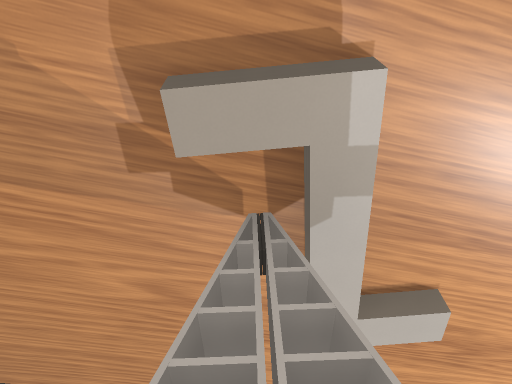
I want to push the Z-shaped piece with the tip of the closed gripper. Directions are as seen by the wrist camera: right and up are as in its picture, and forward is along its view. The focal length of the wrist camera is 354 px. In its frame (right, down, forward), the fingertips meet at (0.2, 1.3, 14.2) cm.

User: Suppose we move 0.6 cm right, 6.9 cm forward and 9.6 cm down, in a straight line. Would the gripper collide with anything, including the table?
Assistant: No

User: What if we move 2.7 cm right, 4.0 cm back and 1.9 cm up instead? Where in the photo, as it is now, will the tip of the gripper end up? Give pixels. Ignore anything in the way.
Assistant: (356, 174)

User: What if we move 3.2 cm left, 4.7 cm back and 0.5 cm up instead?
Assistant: (144, 225)
